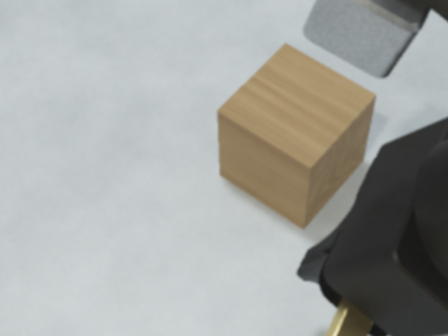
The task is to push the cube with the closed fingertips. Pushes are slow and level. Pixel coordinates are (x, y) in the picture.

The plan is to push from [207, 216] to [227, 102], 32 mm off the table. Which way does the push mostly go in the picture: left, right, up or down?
up

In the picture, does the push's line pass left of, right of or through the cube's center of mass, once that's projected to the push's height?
Left of it

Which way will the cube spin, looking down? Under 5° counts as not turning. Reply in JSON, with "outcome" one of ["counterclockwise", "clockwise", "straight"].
{"outcome": "clockwise"}
